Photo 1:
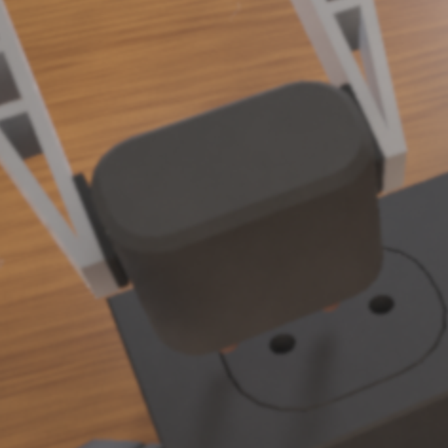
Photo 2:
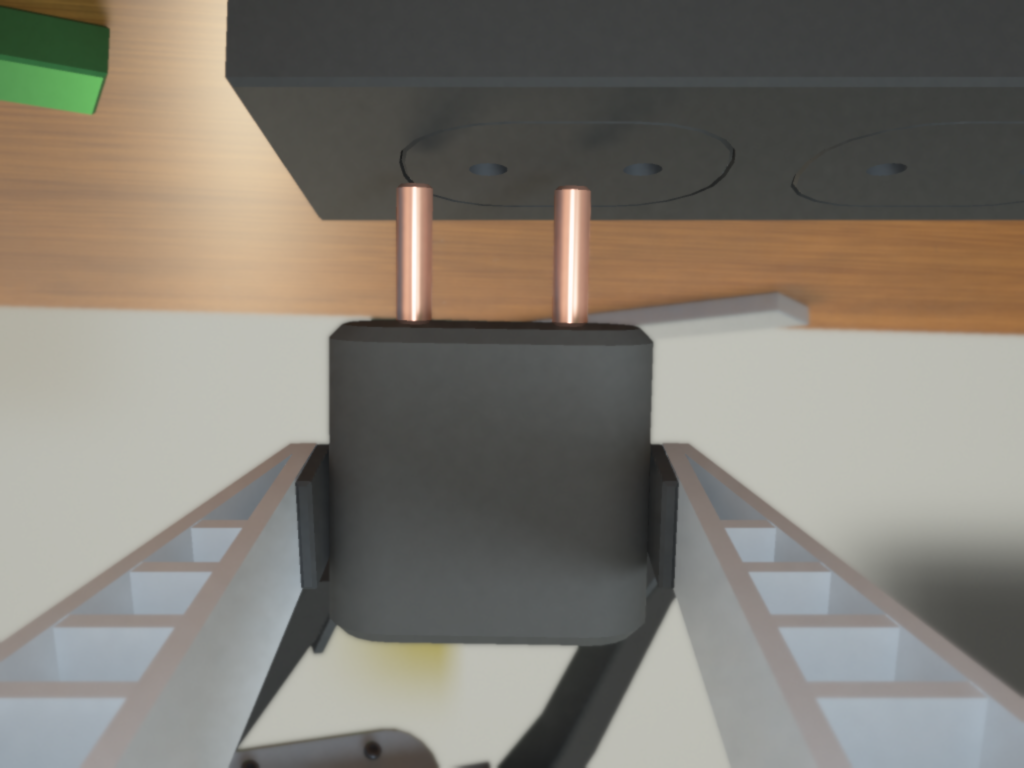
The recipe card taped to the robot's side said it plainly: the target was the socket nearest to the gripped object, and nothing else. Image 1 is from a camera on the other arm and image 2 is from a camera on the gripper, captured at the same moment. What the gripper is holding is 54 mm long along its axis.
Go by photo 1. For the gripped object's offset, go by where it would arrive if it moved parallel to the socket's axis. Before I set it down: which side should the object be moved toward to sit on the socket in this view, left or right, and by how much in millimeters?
Right, 9.1 millimeters

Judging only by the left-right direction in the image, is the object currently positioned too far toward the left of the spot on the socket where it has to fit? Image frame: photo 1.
Yes

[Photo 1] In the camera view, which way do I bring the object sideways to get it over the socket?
To the right

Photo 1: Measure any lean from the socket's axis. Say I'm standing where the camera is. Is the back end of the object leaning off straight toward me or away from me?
Toward
